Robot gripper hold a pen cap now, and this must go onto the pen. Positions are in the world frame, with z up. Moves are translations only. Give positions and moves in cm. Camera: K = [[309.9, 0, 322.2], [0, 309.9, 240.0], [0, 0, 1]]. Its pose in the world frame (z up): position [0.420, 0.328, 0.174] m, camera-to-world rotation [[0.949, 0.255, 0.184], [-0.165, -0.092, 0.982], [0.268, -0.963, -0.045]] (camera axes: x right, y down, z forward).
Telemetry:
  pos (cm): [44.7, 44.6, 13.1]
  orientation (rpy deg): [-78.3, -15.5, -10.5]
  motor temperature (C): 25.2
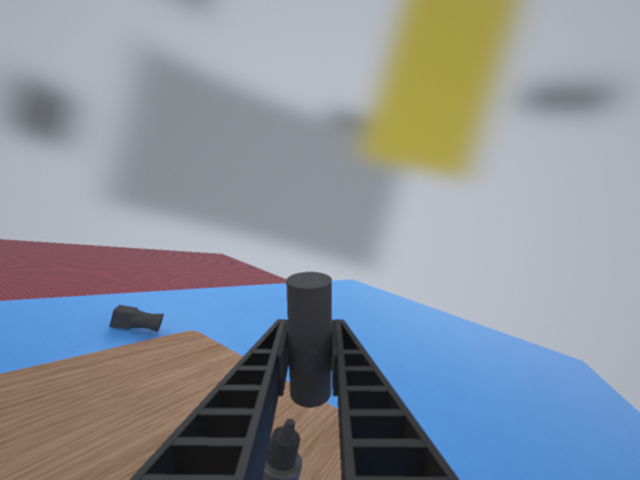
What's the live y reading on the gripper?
44.6 cm
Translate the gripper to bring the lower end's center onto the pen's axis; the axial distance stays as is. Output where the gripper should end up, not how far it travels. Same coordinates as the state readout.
[44.3, 44.7, 13.1]
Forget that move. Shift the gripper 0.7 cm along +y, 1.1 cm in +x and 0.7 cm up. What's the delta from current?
[1.1, 0.7, 0.7]
